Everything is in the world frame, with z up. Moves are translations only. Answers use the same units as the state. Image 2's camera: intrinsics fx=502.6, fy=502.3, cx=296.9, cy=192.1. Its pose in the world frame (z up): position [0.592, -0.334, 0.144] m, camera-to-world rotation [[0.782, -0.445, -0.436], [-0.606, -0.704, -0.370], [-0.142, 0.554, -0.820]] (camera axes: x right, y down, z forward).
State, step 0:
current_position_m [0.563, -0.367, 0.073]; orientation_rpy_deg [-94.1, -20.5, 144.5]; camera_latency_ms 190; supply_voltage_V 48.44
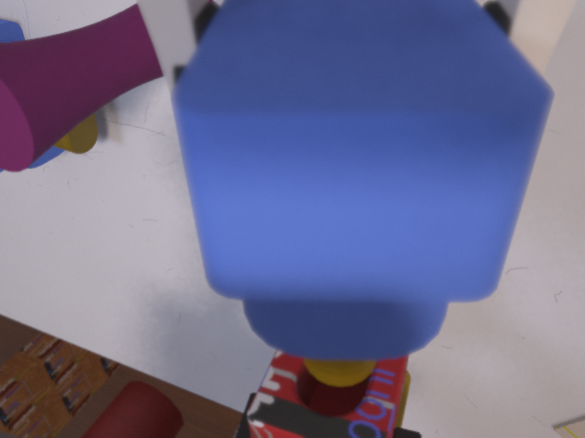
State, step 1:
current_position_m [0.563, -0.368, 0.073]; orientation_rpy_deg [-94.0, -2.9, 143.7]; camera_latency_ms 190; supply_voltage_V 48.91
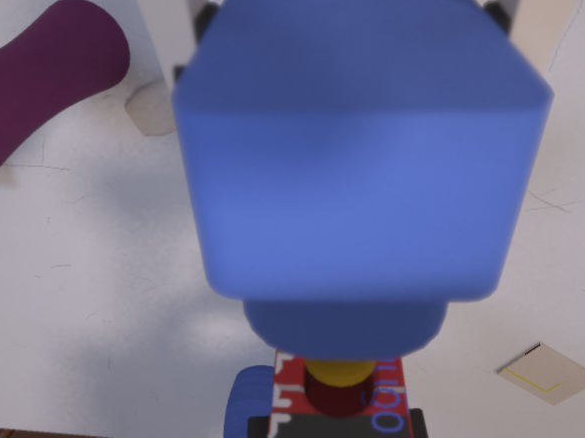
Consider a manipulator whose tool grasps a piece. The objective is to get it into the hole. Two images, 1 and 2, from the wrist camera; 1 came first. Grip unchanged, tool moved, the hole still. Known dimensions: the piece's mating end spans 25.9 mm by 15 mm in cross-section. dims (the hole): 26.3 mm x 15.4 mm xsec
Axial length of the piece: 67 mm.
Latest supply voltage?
48.91 V
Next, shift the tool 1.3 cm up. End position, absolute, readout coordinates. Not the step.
[0.563, -0.368, 0.086]
